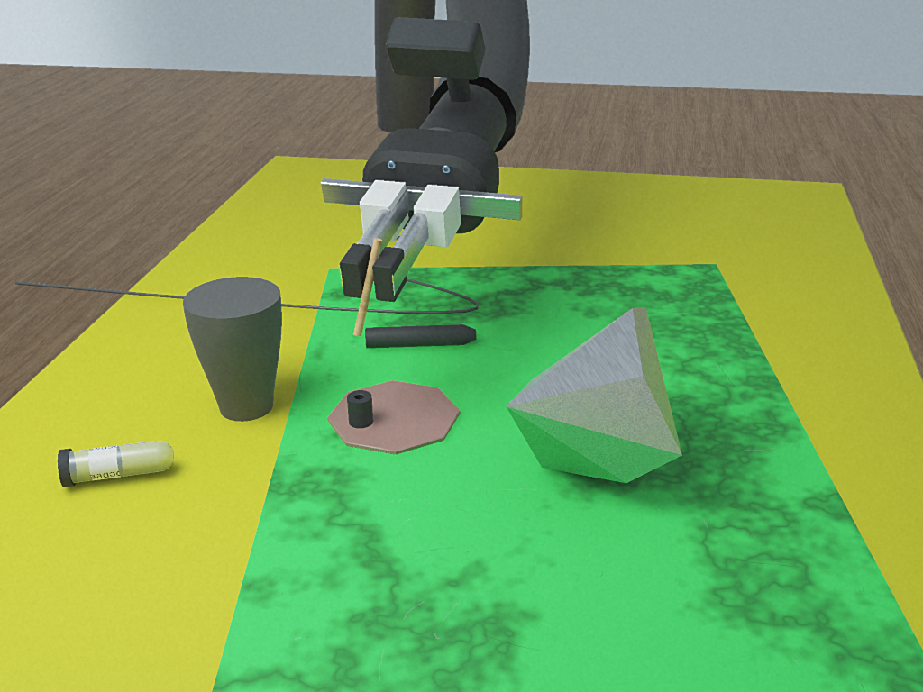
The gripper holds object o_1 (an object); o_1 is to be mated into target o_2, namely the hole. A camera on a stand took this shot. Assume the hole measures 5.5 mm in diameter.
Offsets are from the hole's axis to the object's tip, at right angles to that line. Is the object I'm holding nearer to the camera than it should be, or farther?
It's nearer than it should be.

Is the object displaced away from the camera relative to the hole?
No

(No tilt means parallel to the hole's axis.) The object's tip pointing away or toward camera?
toward

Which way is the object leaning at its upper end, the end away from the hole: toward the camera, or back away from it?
Back away from it

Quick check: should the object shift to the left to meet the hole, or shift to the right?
It should shift to the left.

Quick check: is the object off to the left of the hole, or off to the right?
It's off to the right.

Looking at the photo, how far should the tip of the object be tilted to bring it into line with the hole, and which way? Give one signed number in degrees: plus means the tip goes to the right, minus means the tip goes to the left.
15°

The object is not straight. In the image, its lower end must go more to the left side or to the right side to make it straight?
right

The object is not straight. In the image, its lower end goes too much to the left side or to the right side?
left
